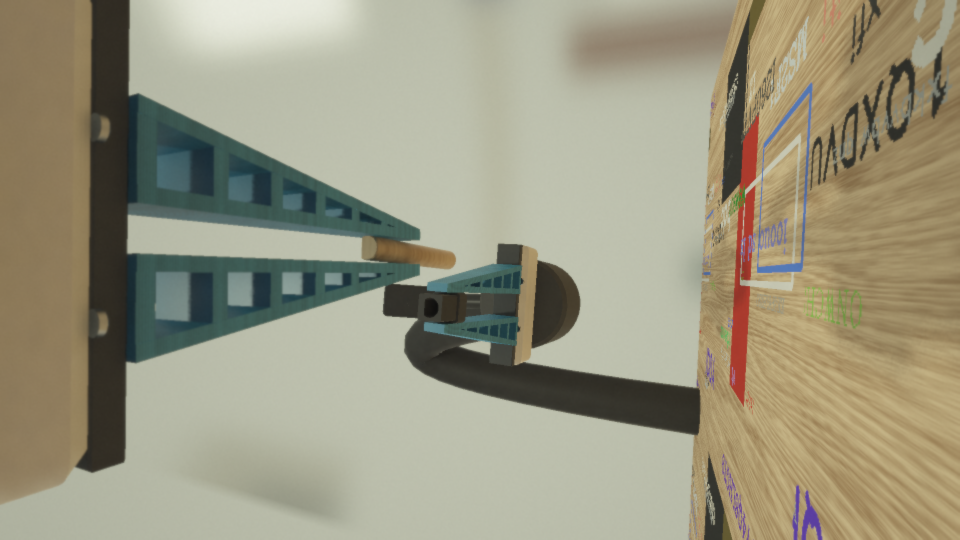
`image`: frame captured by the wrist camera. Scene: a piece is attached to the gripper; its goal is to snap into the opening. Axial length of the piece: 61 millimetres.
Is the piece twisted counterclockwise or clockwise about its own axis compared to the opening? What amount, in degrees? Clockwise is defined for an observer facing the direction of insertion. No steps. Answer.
Counterclockwise, 3°
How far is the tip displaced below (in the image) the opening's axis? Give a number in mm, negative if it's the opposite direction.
-23
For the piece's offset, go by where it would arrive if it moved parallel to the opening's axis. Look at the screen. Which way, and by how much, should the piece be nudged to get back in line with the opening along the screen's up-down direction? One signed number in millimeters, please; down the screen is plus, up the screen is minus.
+23 mm
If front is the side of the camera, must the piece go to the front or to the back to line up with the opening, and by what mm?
To the back, 14 mm.
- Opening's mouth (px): (429, 307)
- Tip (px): (447, 260)
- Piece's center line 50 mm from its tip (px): (385, 250)
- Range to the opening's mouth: 23.3 cm
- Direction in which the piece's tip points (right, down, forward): [0.39, 0.05, 0.92]
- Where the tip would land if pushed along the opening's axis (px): (457, 261)
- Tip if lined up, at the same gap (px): (418, 308)
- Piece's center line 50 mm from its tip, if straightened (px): (385, 250)
